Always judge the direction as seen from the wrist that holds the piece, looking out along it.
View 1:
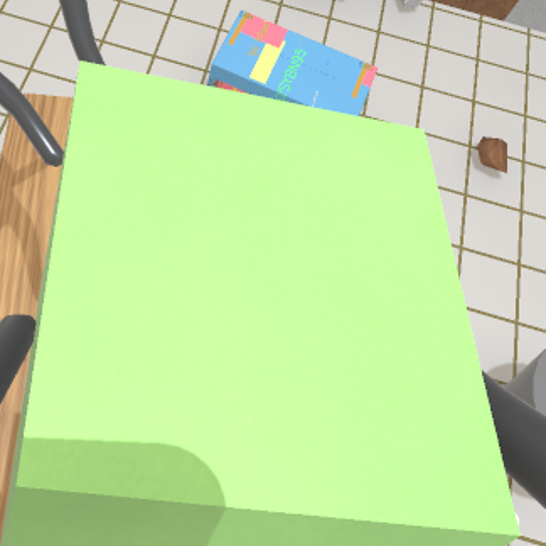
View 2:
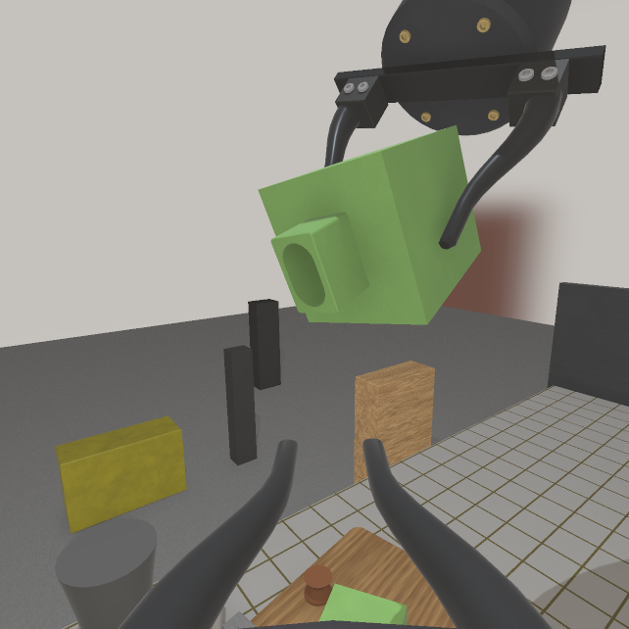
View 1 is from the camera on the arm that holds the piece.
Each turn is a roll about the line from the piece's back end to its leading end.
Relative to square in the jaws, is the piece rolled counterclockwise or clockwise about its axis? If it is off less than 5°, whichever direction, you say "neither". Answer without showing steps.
clockwise
